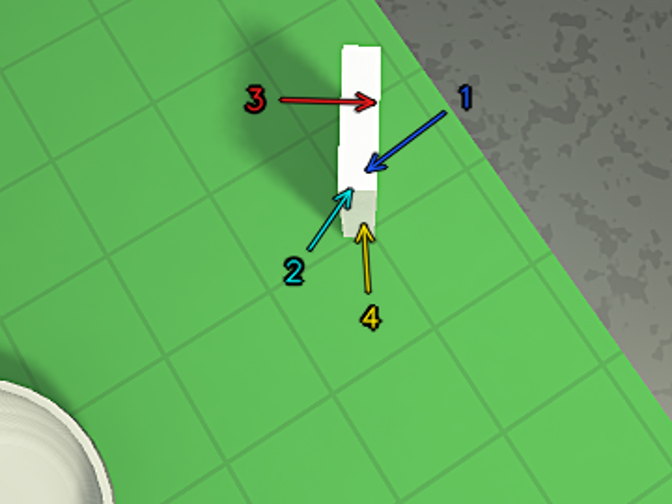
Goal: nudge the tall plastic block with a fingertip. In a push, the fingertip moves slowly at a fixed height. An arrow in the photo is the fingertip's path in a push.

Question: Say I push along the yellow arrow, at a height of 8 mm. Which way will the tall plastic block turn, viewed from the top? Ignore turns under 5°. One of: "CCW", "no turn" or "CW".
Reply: no turn
